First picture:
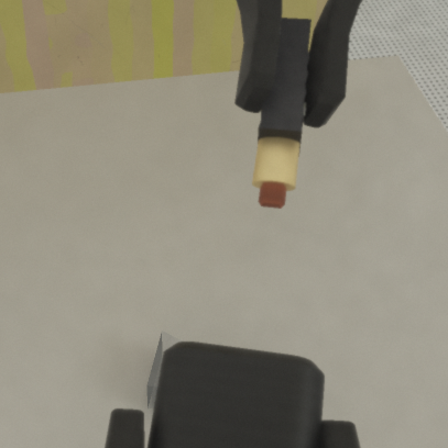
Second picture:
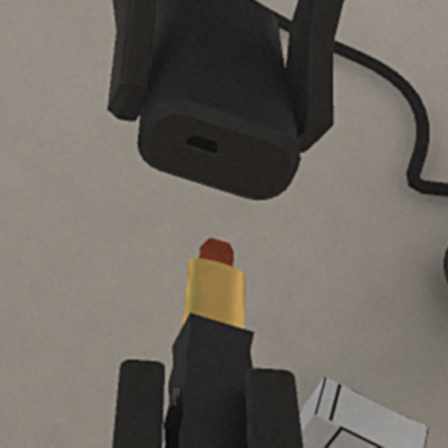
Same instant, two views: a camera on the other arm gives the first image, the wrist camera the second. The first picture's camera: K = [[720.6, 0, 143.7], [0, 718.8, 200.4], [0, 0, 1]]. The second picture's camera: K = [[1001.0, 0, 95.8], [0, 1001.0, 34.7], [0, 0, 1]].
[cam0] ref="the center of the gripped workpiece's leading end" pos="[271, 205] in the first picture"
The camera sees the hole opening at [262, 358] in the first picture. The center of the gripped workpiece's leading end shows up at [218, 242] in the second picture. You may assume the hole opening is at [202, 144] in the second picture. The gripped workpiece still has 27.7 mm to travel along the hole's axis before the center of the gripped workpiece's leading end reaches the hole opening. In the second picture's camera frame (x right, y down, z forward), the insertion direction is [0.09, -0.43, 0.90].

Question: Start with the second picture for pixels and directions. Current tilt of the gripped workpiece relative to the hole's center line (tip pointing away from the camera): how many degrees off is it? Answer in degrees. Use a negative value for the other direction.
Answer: -11
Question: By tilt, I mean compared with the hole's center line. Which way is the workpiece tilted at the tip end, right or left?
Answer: Right
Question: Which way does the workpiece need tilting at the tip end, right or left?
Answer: Left
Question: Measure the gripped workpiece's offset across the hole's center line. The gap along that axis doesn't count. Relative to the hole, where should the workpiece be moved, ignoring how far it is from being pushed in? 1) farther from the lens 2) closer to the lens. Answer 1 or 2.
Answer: 1
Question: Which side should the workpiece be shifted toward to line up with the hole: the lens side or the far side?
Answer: the far side
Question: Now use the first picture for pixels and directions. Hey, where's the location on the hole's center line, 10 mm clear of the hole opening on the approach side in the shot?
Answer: [268, 301]
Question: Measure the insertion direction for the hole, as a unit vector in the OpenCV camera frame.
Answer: [-0.18, 0.88, -0.44]
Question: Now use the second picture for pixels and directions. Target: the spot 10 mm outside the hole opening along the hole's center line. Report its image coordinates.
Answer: [203, 178]
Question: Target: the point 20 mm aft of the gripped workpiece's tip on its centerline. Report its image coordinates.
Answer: [210, 367]
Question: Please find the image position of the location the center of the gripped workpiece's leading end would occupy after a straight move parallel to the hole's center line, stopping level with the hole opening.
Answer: [215, 137]
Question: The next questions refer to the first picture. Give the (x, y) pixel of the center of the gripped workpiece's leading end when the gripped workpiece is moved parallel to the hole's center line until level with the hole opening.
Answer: [254, 353]
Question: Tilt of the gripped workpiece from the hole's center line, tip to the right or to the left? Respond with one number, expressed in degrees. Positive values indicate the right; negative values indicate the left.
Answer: 0
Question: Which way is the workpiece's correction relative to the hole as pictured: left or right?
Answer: Right
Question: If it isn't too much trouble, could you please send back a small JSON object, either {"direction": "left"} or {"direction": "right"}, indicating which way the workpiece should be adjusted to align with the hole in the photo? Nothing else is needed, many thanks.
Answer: {"direction": "right"}
